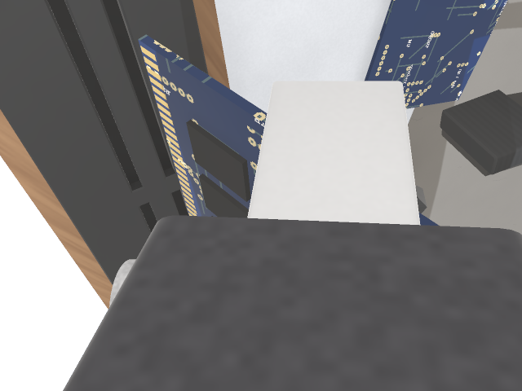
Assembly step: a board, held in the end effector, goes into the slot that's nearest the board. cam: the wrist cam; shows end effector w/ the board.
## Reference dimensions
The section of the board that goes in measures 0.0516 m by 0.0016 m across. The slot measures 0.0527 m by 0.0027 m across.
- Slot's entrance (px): [142, 93]
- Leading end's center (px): [172, 147]
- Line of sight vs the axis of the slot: 36 degrees
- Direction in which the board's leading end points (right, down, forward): [-0.71, -0.54, 0.44]
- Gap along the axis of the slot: 16.8 mm
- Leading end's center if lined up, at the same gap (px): [168, 139]
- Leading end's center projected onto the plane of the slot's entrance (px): [147, 101]

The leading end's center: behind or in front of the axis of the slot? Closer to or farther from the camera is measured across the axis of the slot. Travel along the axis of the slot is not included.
Behind

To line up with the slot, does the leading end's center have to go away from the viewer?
No

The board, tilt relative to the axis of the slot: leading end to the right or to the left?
Left

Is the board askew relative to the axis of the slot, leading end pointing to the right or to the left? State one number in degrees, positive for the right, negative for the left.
-19

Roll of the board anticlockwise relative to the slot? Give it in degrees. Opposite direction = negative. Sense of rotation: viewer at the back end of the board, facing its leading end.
0

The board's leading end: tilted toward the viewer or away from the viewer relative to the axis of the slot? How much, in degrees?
Toward, 8 degrees

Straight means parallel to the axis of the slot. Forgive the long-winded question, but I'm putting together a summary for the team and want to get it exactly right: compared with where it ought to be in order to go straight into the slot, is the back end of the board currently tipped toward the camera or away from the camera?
Away
